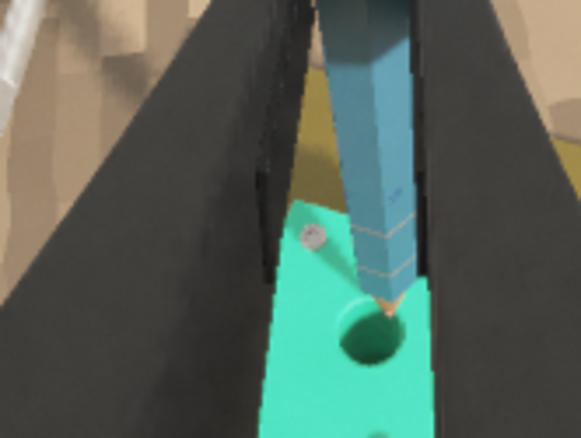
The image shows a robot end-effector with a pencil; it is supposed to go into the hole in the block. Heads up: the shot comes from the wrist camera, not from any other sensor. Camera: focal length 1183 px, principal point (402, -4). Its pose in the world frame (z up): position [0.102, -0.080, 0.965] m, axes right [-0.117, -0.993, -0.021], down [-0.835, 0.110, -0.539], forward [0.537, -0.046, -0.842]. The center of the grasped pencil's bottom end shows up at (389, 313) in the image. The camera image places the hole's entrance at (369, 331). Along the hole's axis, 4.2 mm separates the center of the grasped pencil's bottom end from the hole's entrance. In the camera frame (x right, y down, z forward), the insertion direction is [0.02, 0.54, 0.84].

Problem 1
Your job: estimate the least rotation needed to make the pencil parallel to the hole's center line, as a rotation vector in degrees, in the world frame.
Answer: [0, 0, 0]
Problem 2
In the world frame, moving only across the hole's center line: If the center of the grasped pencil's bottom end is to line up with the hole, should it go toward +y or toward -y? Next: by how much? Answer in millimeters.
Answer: 3.4 mm +y
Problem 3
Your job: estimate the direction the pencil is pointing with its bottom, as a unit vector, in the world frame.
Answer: [0.00, 0.00, -1.00]
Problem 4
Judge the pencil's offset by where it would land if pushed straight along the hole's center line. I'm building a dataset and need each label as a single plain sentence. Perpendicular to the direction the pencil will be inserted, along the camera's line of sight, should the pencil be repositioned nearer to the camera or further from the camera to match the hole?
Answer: It should be repositioned nearer to the camera.
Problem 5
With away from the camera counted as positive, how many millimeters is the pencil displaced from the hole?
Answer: 1.1 mm
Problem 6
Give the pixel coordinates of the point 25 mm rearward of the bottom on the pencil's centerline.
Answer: (384, 255)
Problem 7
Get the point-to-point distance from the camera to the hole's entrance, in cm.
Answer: 19.1 cm
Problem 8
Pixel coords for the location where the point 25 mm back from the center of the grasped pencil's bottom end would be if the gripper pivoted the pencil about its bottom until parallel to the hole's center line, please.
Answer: (384, 255)
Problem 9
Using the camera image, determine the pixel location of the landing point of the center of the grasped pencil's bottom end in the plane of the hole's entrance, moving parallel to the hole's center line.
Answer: (390, 321)
